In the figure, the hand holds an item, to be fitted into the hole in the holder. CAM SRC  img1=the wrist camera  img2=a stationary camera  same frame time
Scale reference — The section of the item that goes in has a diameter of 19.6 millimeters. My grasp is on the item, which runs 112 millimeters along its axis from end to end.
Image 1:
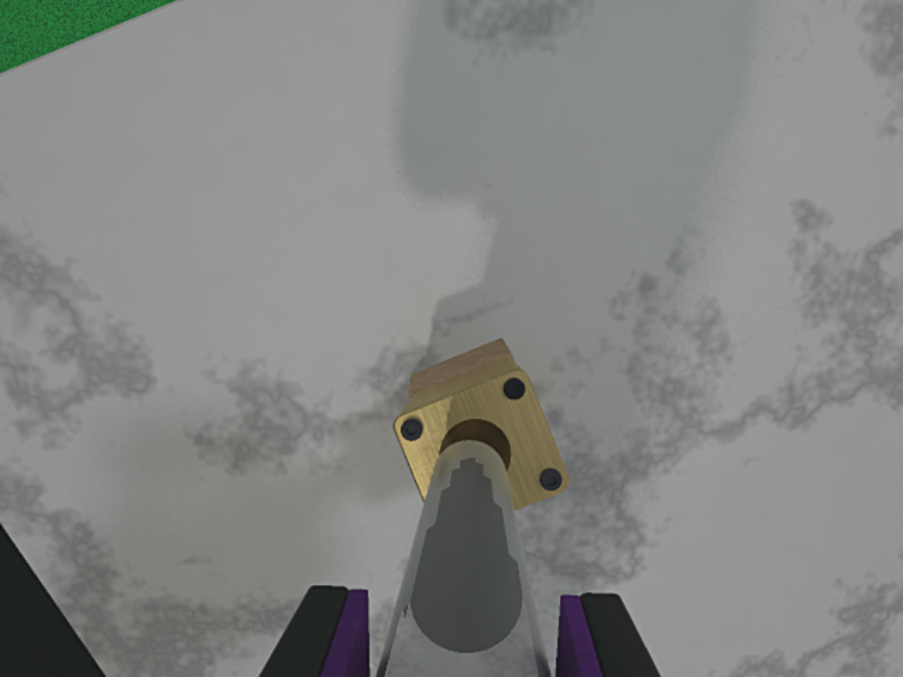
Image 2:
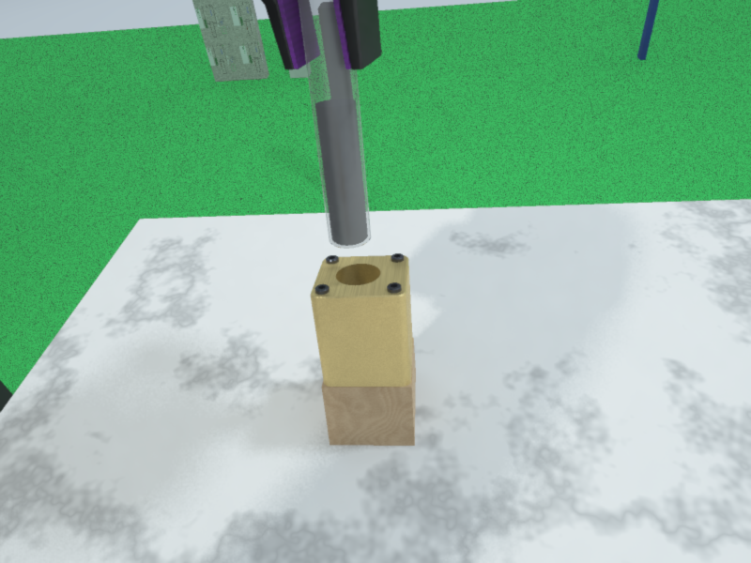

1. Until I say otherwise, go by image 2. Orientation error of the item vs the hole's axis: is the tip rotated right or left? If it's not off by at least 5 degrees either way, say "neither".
neither
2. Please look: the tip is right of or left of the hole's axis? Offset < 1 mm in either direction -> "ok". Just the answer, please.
left
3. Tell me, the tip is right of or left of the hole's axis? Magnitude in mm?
left, 2.0 mm
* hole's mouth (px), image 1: (475, 454)
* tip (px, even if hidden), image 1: (469, 475)
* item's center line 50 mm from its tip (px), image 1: (467, 560)
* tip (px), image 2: (350, 240)
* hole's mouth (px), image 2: (358, 274)
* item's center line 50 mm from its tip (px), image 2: (338, 132)
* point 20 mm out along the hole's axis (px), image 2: (354, 236)
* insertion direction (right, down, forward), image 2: [0.07, 0.87, 0.48]
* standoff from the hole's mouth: 18.3 mm
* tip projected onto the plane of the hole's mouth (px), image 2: (353, 274)
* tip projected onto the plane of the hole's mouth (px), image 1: (469, 457)
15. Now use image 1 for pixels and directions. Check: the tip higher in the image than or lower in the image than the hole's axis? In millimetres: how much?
lower, 1.1 mm
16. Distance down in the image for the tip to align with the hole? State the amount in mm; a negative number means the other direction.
-1.1
